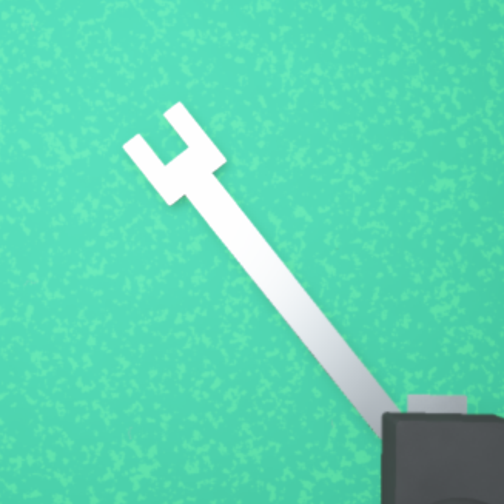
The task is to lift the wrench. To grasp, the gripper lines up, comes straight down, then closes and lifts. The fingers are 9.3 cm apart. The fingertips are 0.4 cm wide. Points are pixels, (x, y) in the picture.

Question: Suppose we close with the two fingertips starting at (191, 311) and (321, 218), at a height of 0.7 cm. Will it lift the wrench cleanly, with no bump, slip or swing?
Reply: Yes.
